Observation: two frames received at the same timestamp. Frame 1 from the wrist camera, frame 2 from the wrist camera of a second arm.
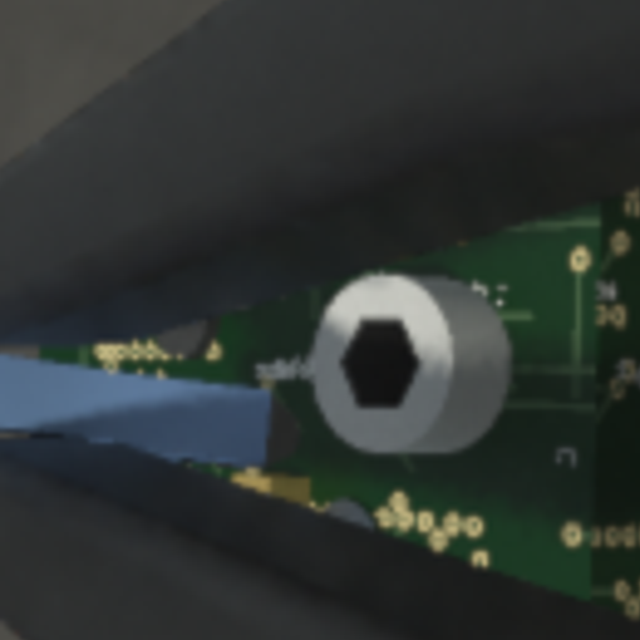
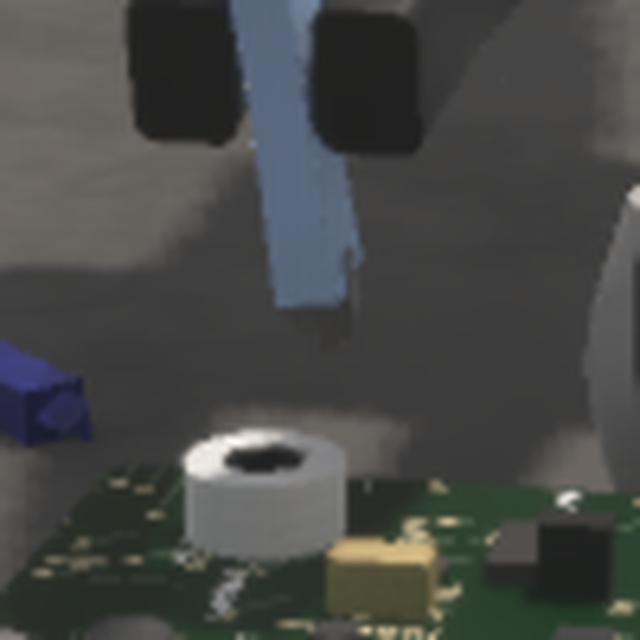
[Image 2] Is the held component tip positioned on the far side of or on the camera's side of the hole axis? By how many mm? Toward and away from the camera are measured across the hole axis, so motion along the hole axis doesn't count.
camera's side, 1 mm
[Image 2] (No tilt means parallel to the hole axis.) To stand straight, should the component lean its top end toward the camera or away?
away
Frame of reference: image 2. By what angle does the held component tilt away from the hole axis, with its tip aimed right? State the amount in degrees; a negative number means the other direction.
7
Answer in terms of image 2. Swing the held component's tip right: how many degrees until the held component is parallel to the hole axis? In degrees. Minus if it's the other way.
-7
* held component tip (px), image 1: (288, 436)
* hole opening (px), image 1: (379, 363)
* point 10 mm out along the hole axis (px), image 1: (297, 359)
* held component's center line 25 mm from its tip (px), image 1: (34, 399)
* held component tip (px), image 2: (329, 343)
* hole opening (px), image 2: (264, 458)
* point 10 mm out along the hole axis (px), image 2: (261, 359)
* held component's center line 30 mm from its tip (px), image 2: (282, 44)
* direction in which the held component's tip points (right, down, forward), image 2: [0.13, 0.87, 0.47]
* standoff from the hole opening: 12 mm
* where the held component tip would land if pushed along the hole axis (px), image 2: (331, 459)
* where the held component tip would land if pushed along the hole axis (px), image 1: (385, 437)
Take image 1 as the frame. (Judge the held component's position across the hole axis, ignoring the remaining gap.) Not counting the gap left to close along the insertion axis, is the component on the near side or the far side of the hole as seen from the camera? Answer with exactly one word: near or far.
near
